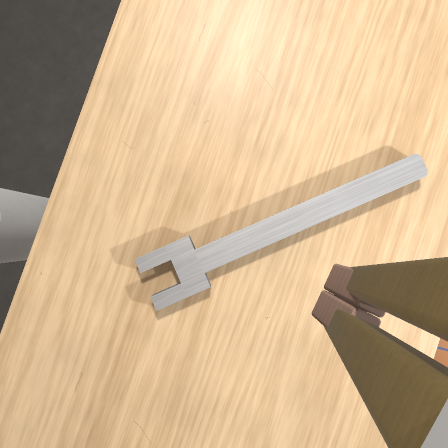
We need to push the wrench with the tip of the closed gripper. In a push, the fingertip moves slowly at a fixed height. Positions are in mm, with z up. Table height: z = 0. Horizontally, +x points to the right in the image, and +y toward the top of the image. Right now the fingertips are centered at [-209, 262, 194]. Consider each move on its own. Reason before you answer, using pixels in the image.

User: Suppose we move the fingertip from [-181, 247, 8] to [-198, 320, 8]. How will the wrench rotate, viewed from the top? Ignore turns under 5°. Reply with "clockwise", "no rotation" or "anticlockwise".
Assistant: Center of mass: [271, 229]
Path: [294, 272] to [275, 192]
Looking along the push, its line passes 11 mm right of the center of mass.
Pushing on the right turns it counterclockwise.
Answer: anticlockwise

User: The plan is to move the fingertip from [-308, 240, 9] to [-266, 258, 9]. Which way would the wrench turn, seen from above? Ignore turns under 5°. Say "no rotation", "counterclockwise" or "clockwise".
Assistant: Center of mass: [271, 229]
Path: [155, 280] to [200, 260]
The line of the push goes through the center of mass.
That leaves almost no lever to turn it.
Answer: no rotation

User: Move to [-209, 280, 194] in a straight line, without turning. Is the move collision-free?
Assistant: Path of the gripper's tip: [332, 293] to [334, 238]
Height above the table: 194 mm to 194 mm
Nothing is in the way.
Answer: Yes.
